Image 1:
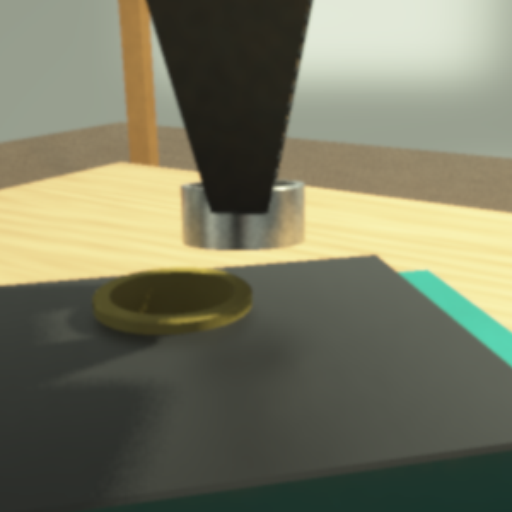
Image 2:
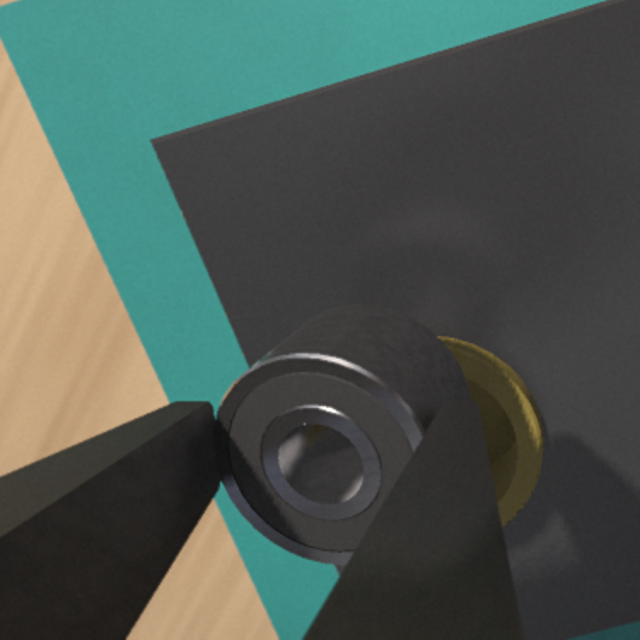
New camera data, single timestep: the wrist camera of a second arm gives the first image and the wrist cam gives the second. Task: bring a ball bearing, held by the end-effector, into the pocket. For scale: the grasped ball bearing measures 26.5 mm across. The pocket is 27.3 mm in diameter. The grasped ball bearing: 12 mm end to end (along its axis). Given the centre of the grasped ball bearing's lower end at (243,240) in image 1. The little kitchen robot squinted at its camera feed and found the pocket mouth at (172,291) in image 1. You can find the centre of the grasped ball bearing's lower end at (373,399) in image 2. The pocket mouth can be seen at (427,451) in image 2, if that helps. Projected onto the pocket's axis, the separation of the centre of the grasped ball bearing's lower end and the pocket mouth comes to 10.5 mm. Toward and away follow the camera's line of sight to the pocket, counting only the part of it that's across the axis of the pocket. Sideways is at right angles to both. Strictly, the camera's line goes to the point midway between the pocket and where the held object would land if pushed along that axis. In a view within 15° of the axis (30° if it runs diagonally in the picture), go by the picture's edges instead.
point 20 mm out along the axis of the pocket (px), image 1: (167,201)
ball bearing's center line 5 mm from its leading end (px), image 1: (243,217)
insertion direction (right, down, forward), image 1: [0.01, 0.93, 0.36]
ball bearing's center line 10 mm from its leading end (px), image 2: (331,451)
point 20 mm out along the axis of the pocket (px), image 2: (382,564)
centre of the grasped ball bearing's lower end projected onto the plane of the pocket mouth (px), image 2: (398,356)
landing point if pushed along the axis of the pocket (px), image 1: (244,287)
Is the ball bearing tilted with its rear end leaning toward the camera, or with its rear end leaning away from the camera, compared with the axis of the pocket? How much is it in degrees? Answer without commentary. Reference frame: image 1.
away, 8°
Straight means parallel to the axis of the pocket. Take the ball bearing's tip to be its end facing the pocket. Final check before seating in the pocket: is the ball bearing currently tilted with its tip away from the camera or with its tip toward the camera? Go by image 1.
It is tilted with its tip 8° toward the camera.
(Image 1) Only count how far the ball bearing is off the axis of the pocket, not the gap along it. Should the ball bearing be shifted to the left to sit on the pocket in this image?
Yes
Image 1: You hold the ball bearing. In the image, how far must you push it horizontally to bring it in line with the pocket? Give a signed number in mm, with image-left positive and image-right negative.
+15.8 mm
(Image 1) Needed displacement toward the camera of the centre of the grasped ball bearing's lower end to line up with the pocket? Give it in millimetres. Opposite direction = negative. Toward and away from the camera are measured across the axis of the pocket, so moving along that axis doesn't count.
+1.1
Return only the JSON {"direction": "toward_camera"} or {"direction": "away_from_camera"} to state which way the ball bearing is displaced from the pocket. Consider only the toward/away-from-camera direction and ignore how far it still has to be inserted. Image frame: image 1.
{"direction": "away_from_camera"}
